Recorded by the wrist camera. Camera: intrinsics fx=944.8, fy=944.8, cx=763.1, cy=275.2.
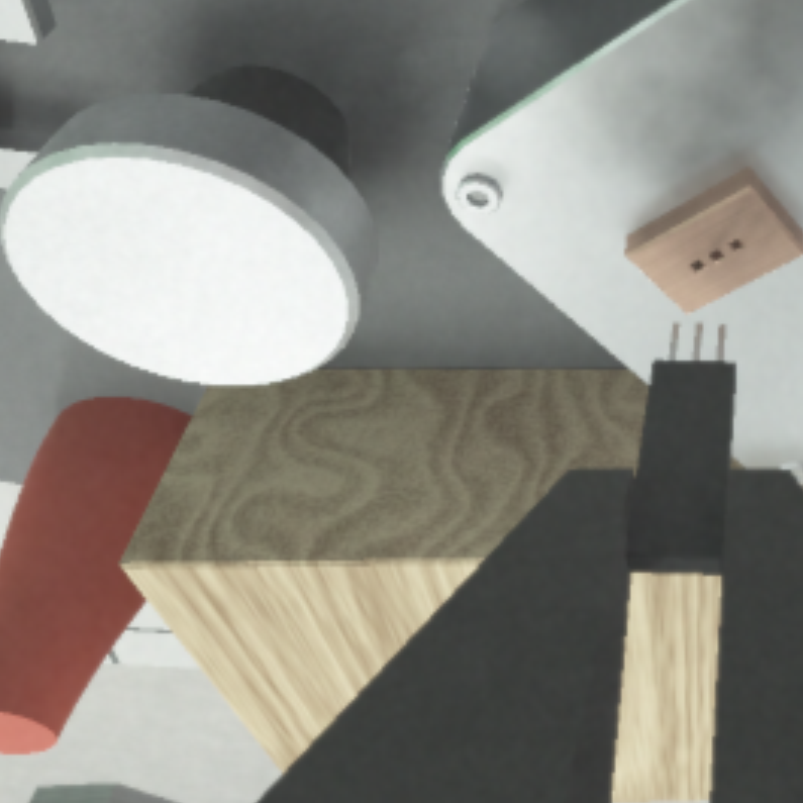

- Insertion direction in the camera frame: [-0.05, -0.68, 0.73]
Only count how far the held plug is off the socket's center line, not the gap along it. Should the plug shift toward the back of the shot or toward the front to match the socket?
Toward the front
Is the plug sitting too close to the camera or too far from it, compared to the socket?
Too far
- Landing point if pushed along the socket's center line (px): (699, 297)
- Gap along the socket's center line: 4.5 mm
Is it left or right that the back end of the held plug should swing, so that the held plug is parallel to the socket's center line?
Right
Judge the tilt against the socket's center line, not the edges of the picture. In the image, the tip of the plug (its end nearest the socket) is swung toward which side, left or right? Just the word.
right
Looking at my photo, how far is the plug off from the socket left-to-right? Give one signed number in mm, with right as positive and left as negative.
-1.9 mm
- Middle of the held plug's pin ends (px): (699, 325)
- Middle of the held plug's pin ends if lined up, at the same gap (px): (717, 284)
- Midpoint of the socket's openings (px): (716, 256)
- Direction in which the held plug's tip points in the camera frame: [0.03, -0.71, 0.70]
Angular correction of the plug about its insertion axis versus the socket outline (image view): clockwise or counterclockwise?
counterclockwise
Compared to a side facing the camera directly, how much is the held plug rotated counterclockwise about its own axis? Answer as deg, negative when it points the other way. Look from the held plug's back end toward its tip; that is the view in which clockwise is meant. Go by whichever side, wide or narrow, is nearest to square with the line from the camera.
+7
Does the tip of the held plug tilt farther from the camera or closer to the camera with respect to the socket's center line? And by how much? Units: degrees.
3 deg closer
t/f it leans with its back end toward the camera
false
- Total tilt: 5 deg
